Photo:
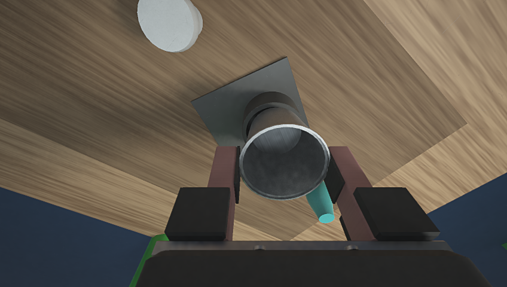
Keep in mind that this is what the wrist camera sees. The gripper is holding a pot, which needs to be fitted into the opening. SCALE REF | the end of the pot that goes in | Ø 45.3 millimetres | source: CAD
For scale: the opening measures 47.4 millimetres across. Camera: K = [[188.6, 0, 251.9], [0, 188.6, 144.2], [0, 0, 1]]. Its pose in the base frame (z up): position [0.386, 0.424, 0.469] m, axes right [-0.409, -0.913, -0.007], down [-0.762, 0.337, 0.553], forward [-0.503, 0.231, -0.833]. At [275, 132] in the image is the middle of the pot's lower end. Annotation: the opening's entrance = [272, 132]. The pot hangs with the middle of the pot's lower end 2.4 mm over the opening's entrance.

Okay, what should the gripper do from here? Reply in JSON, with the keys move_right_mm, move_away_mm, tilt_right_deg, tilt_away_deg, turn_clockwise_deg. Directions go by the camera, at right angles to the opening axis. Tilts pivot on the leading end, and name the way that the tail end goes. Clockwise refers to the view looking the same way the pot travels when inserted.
{"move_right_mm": -2.5, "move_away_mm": 0.5, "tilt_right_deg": -1, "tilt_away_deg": 6, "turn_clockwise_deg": 0}
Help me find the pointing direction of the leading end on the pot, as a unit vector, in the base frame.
[-0.09, 0.03, -1.00]
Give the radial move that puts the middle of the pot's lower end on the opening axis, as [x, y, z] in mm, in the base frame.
[0.0, 2.5, 0.0]
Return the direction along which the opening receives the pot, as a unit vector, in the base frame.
[0.00, 0.00, -1.00]
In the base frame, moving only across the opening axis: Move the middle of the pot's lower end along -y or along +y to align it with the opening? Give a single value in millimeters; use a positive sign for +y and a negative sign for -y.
2.5
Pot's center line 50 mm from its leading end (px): [283, 165]
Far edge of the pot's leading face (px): [279, 154]
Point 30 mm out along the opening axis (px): [276, 152]
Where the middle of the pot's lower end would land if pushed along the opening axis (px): [275, 131]
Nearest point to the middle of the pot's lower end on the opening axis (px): [273, 133]
